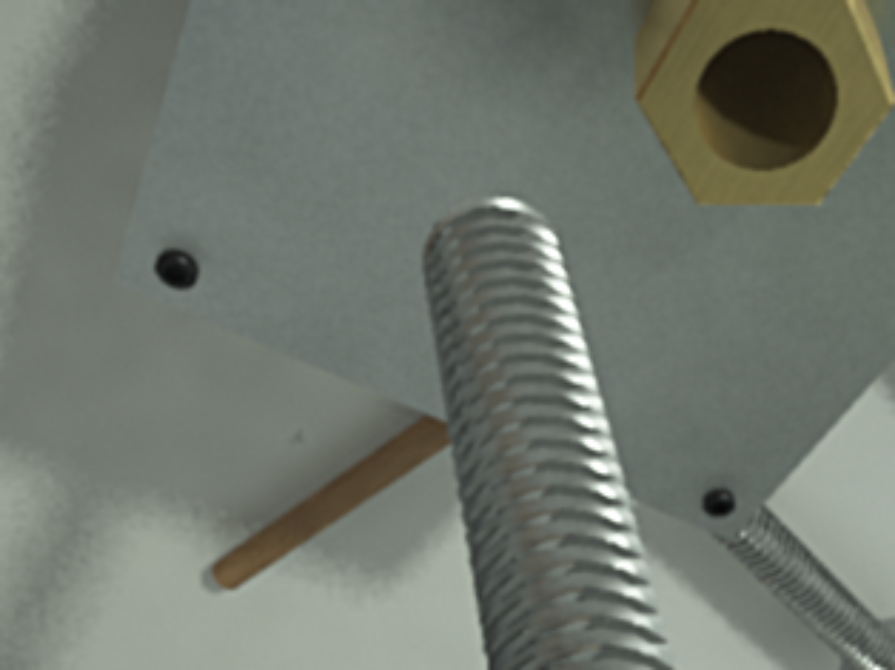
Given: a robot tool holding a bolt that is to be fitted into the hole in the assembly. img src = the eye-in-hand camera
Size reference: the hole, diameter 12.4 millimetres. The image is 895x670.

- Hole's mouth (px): (765, 103)
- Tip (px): (492, 256)
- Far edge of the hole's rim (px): (759, 170)
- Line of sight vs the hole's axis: 28°
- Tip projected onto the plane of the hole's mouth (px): (502, 178)
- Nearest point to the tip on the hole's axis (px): (775, 179)
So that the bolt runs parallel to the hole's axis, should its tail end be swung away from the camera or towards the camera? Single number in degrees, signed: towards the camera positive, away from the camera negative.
0
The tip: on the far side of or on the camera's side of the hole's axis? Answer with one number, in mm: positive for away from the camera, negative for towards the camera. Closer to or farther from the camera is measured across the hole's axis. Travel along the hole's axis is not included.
7.7
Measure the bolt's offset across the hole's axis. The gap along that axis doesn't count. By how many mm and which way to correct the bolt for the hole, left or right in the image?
23.2 mm right
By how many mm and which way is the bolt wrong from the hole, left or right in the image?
23.2 mm left
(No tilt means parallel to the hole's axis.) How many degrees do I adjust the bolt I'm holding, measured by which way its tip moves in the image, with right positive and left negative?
11°
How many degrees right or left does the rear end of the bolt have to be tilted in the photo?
11° left.
